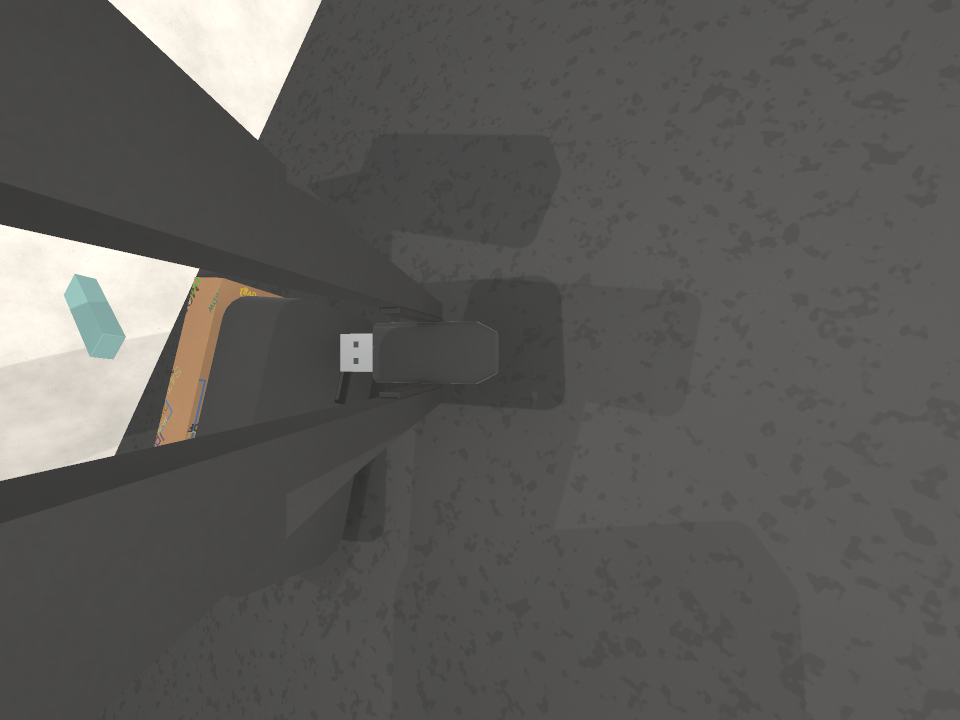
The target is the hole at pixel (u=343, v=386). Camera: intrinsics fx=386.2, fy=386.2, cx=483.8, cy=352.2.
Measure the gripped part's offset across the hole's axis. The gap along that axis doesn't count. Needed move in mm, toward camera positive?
-6.6 mm
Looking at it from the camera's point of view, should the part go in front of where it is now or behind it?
behind
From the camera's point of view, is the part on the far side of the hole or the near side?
The near side
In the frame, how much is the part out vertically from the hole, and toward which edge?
10.8 mm, toward the top edge
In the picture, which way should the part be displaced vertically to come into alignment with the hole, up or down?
Down
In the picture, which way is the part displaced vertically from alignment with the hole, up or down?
Up
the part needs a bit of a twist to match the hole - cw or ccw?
cw
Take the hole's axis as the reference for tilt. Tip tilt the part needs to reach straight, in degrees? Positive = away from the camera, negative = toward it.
+14°
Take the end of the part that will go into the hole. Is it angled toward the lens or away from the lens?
Toward the lens
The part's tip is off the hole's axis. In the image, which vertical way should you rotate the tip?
Up
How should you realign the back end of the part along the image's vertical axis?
Tilt it down
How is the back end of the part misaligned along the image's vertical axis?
Tilted up
